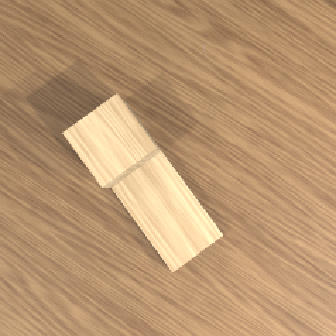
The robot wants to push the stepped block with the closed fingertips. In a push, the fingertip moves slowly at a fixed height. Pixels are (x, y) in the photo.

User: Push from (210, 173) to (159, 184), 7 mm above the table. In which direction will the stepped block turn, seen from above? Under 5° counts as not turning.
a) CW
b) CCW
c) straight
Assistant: a
